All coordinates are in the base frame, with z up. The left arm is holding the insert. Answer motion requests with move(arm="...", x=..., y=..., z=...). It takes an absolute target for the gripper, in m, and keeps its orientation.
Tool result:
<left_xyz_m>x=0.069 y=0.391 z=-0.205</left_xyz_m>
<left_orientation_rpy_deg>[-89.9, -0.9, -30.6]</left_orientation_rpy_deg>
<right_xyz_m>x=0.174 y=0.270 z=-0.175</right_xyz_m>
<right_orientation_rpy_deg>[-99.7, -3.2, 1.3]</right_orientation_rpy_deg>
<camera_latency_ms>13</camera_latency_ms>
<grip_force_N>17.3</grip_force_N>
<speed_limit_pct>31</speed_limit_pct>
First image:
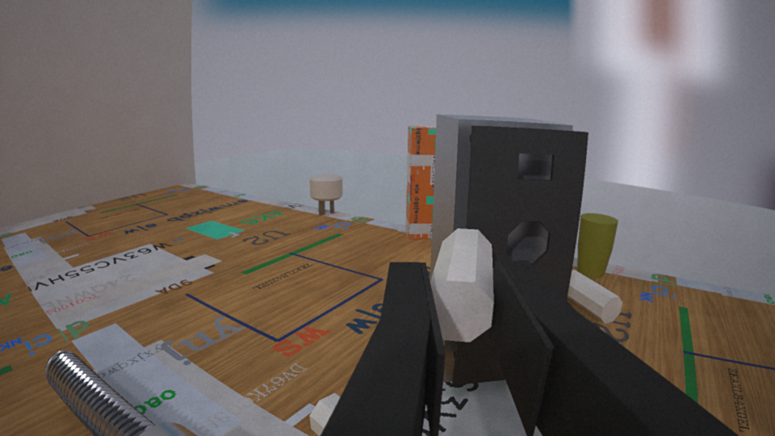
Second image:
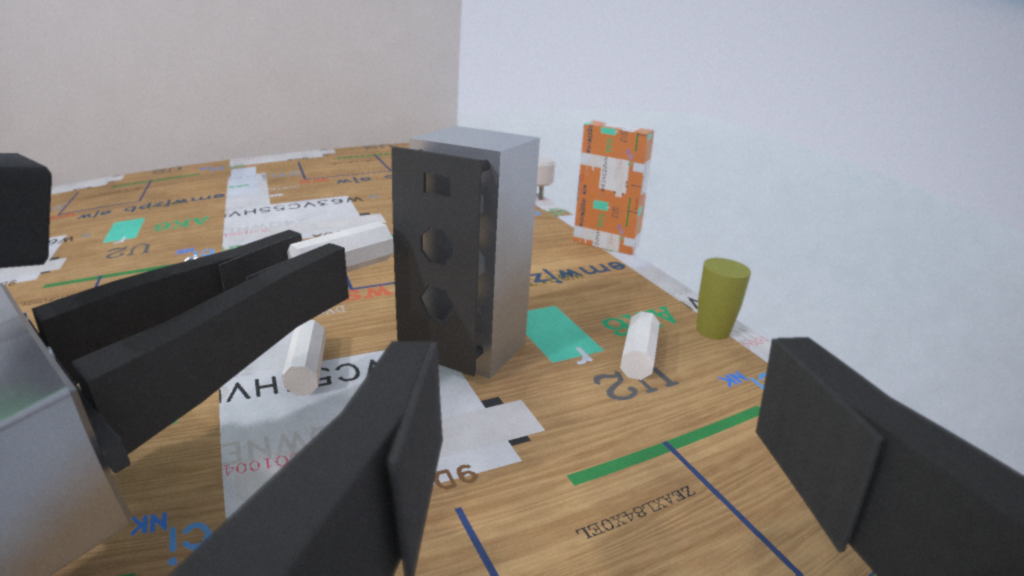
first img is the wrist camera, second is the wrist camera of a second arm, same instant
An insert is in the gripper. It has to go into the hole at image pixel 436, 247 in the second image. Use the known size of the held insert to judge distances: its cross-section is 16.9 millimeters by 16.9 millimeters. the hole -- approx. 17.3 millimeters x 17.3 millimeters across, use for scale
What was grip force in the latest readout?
17.3 N
